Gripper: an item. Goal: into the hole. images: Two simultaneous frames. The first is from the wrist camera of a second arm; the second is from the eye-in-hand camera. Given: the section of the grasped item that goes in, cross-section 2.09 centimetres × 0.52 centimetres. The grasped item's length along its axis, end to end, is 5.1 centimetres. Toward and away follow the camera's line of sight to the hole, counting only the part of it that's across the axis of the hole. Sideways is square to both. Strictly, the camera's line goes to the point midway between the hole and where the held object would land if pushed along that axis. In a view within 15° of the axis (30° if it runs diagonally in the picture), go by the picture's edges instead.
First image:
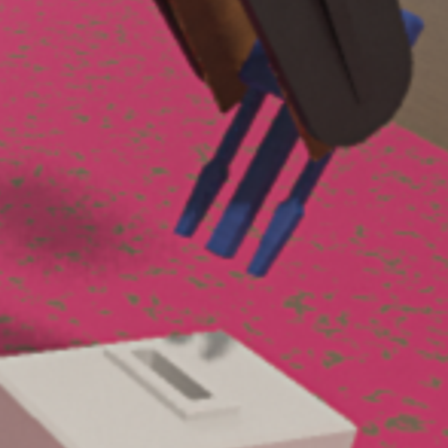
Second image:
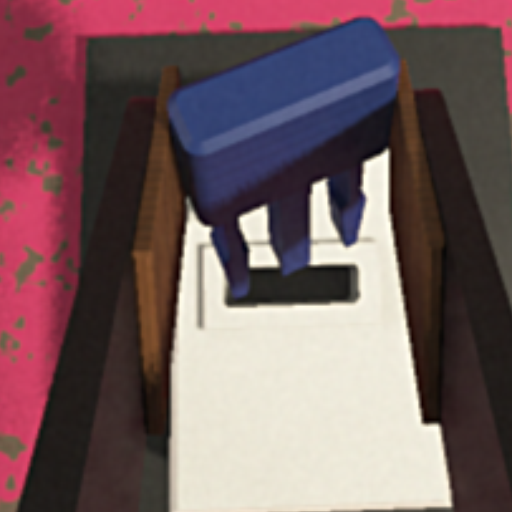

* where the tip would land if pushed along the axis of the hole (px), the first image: (189, 370)
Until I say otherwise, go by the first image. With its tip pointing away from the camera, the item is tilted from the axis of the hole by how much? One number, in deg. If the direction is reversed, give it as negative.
-13
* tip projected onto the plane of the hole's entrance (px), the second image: (289, 256)
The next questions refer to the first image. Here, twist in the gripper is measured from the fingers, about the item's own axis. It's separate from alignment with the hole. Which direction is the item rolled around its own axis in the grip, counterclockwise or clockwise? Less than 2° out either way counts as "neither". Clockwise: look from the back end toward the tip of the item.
counterclockwise
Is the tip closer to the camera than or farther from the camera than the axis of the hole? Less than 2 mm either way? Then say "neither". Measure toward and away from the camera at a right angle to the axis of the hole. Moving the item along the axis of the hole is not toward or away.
farther
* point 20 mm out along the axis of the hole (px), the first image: (193, 281)
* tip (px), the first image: (218, 254)
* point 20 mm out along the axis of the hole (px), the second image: (291, 286)
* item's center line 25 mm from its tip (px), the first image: (284, 132)
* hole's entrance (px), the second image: (291, 285)
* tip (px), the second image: (289, 253)
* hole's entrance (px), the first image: (171, 373)
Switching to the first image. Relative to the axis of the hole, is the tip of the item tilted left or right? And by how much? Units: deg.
left, 14°
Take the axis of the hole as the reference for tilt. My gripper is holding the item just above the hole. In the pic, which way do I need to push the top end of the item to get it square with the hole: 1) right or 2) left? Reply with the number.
2
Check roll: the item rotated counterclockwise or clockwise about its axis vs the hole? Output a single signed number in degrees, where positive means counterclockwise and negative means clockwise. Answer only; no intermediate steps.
+23
